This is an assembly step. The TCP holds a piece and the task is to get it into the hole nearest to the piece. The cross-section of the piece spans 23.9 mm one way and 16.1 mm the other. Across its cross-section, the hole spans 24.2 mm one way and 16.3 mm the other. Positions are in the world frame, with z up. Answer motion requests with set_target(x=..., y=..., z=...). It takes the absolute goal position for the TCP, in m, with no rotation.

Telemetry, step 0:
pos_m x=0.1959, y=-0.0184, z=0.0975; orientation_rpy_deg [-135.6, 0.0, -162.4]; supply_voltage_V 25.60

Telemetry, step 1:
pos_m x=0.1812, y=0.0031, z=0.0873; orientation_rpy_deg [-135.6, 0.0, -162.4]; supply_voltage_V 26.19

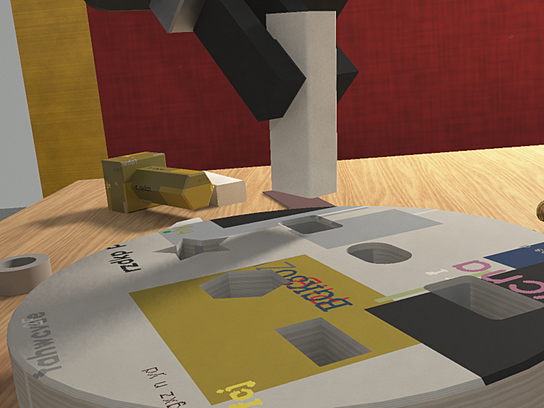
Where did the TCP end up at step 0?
x=0.1959, y=-0.0184, z=0.0975
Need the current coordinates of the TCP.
x=0.1812, y=0.0031, z=0.0873
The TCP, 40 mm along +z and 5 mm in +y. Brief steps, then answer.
Now at x=0.1812, y=0.0031, z=0.0873
Move by x=0.0000, y=0.0050, z=0.0400
x: 0.1812 + 0.0000 = 0.1812
y: 0.0031 + 0.0050 = 0.0081
z: 0.0873 + 0.0400 = 0.1273
=> set_target(x=0.1812, y=0.0081, z=0.1273)
